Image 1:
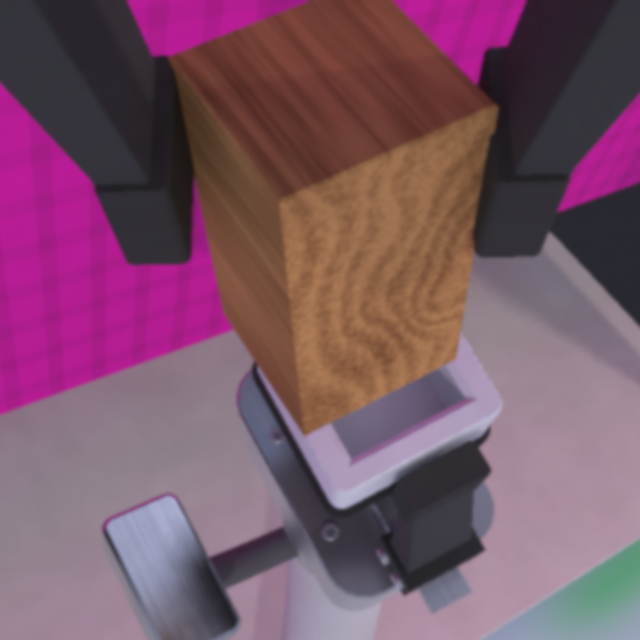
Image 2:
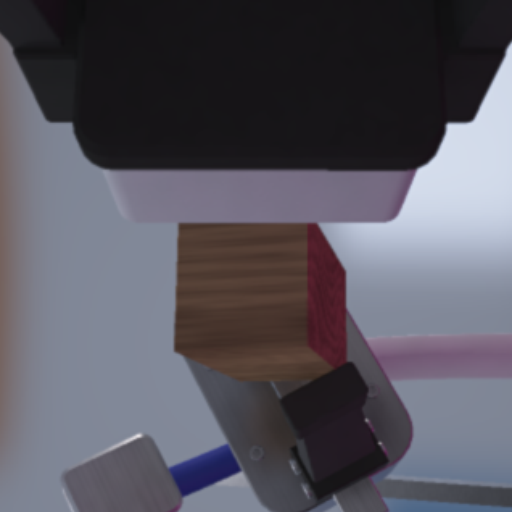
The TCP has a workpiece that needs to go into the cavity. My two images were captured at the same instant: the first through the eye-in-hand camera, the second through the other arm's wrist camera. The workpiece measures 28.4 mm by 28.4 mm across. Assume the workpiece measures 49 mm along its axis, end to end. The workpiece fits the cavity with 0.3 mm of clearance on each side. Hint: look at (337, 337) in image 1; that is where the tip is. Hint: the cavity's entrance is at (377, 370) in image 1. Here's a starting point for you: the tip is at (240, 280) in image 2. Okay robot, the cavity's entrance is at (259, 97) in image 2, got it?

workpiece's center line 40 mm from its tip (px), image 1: (330, 144)
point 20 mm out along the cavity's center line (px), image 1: (385, 336)
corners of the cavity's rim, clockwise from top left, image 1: (288, 345), (401, 287), (467, 396), (351, 457)
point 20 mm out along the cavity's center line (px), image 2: (259, 159)
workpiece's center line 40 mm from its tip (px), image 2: (285, 319)
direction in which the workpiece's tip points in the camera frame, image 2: [-0.26, -0.17, -0.95]
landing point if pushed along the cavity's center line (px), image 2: (233, 180)
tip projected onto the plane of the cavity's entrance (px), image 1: (330, 414)
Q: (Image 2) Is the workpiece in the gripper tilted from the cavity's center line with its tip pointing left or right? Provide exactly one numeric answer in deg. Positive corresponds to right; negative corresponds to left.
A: -15
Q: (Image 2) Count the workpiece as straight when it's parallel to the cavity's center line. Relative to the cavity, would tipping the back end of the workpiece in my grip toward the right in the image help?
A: No
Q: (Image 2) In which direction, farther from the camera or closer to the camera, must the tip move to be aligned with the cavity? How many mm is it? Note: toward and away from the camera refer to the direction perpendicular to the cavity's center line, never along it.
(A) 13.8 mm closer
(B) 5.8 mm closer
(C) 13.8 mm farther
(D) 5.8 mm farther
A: C
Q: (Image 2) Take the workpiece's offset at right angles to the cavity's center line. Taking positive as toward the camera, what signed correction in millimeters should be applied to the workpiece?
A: -13.8 mm
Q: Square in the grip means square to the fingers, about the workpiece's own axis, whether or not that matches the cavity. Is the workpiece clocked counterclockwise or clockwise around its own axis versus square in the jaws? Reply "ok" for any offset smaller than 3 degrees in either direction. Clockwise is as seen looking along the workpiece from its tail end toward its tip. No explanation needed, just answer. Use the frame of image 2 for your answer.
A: counterclockwise
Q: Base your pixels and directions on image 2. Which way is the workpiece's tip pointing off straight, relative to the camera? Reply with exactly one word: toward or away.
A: toward
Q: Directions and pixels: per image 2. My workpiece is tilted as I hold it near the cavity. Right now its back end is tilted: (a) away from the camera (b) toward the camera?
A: a
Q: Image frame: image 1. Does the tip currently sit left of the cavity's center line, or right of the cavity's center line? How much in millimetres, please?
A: left, 8.5 mm
